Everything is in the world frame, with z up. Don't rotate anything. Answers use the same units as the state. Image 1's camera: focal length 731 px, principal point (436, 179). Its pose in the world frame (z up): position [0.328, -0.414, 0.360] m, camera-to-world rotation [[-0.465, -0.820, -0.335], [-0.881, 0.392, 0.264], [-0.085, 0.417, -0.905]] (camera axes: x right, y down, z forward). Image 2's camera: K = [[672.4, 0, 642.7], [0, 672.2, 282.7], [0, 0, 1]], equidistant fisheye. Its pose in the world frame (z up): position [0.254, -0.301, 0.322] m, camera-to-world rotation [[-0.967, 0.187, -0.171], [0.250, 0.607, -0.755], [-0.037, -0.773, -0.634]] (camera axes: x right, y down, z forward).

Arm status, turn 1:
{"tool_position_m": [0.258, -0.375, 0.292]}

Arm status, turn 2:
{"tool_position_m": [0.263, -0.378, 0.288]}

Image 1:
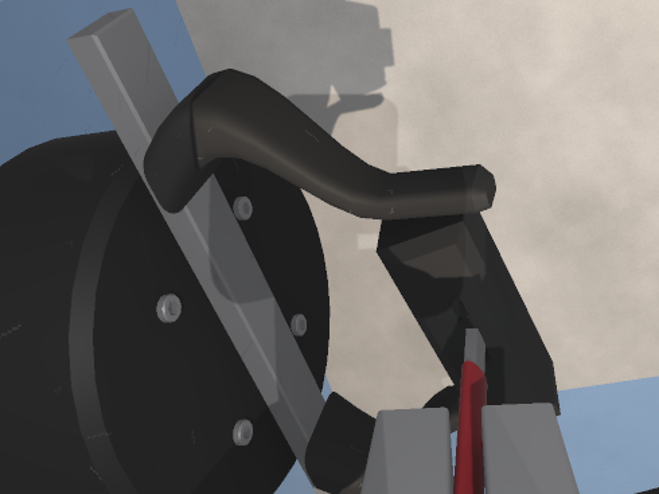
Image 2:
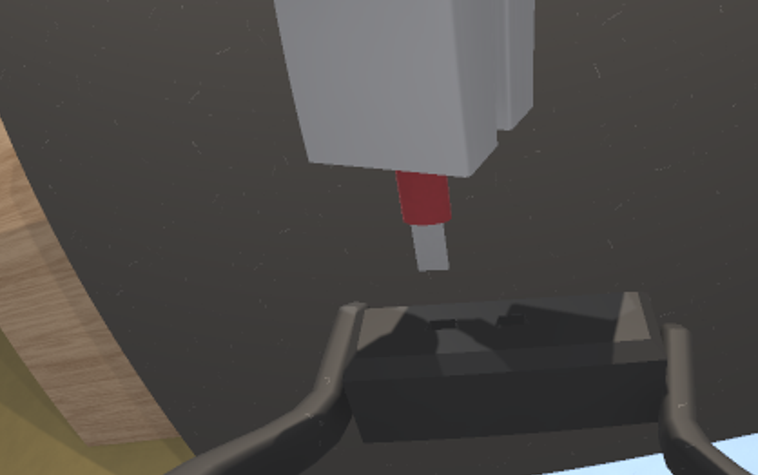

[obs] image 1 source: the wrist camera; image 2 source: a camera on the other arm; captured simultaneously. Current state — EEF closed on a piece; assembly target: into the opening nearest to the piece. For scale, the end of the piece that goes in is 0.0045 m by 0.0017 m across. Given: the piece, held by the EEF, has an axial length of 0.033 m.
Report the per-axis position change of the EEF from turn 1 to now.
[0.005, -0.003, -0.004]
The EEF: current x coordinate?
0.263 m
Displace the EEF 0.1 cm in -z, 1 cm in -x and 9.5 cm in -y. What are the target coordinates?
[0.253, -0.473, 0.287]
